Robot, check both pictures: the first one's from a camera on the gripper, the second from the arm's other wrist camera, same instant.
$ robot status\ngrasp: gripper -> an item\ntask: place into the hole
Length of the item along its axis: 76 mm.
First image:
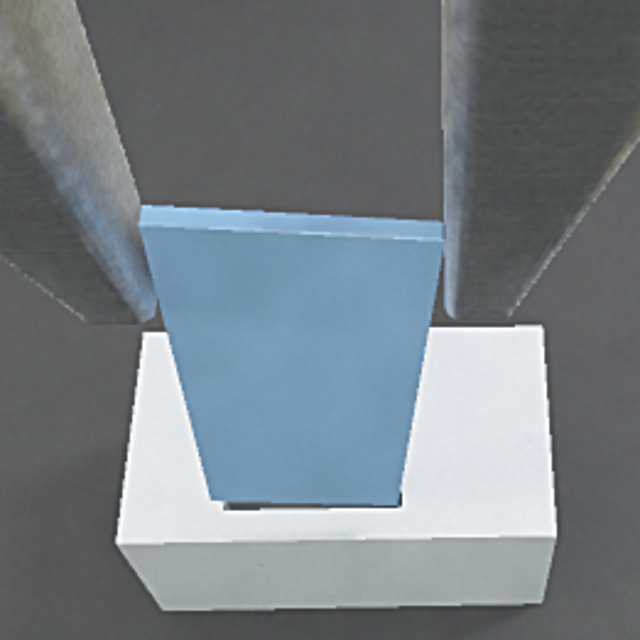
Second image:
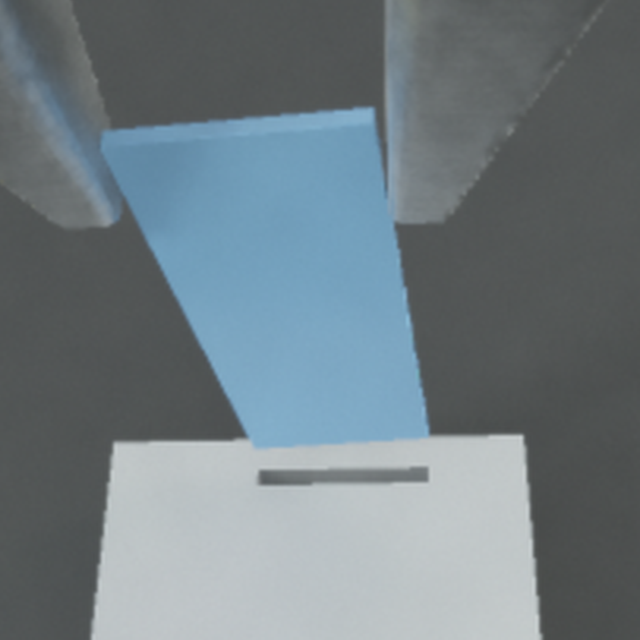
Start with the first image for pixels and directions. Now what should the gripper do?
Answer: Tilt the item's back end 5° left and 6° to the far side, pivoting on its tip. Move the item 1.0 mm right and 3.4 mm to the far side. Then slide it straight in.
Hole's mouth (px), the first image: (313,501)
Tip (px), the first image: (305,497)
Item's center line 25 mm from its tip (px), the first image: (303,434)
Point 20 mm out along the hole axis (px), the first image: (298,447)
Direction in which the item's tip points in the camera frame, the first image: [-0.12, 0.39, 0.91]
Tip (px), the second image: (341,438)
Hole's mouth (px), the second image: (343,476)
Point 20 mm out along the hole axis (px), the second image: (337,433)
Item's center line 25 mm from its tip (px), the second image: (316,365)
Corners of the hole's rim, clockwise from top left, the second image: (257,470), (428,467), (429,482), (257,485)
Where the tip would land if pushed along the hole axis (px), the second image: (343,457)
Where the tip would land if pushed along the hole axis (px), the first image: (311,520)
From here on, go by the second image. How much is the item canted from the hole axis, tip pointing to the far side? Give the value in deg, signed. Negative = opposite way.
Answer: -5
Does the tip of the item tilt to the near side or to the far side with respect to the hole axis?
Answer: Near side
